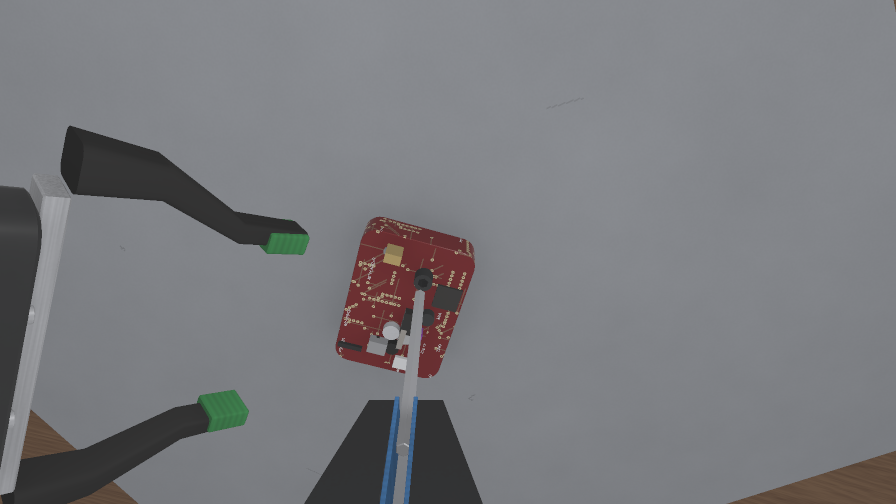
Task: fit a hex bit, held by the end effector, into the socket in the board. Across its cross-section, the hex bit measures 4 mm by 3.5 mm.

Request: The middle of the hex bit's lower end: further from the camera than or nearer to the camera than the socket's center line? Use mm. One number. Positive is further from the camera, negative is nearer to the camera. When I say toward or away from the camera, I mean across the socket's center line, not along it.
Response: -1.7
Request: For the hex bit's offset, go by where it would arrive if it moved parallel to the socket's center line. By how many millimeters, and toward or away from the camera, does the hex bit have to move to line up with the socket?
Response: 1.7 mm away from the camera.
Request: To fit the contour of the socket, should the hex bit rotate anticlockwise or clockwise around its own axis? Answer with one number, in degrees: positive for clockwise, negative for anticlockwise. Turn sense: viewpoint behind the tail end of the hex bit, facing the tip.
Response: 10
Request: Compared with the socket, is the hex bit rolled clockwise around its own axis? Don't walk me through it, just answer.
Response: no
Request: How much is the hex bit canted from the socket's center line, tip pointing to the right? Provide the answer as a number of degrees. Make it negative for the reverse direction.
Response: -1
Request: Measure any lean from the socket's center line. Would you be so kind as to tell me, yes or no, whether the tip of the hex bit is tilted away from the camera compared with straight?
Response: Yes
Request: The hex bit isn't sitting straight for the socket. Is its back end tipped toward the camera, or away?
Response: Toward
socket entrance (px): (423, 283)
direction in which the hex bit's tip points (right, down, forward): [0.00, -0.37, 0.93]
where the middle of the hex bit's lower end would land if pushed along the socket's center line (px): (421, 279)
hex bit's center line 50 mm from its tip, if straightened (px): (408, 384)
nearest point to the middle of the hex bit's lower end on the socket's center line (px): (421, 298)
